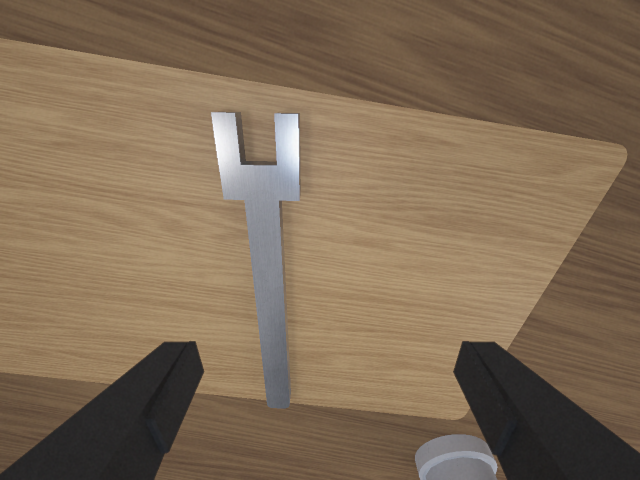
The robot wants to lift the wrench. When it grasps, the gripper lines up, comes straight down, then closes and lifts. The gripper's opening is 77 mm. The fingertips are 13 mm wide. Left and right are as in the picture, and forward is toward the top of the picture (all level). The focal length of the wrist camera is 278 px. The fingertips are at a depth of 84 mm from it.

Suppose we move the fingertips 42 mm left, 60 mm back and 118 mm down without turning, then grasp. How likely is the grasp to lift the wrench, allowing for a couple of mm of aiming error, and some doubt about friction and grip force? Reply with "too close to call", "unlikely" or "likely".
too close to call
